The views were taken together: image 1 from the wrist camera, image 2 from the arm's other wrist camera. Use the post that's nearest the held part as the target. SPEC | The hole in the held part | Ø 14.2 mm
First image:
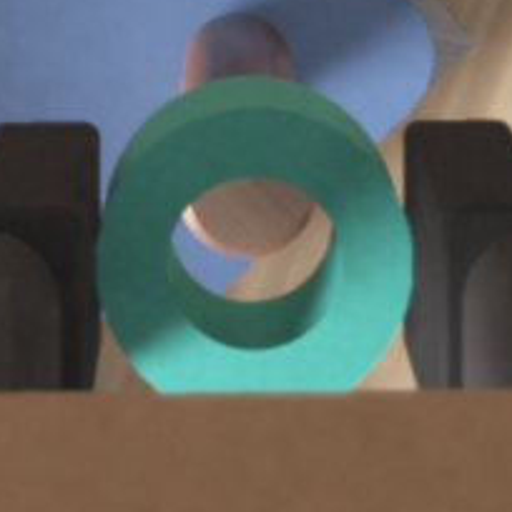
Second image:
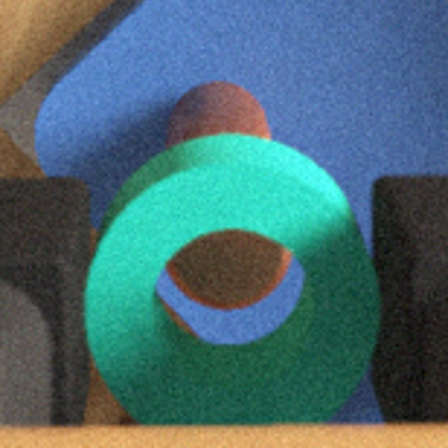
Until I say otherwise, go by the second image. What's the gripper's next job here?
It's lined up and straight, so guide it straight on.
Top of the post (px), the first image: [248, 190]
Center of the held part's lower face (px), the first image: [250, 221]
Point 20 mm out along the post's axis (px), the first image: [254, 261]
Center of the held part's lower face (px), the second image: [229, 269]
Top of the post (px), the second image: [227, 247]
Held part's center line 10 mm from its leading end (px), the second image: [232, 303]
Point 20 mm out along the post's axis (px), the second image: [232, 314]
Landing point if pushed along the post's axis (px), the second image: [227, 244]
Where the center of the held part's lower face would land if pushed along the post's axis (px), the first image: [248, 193]
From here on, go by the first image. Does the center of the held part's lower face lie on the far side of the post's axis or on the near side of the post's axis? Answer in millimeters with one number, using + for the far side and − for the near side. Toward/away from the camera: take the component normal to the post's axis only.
0.3
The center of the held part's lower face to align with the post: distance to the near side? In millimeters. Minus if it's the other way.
0.3
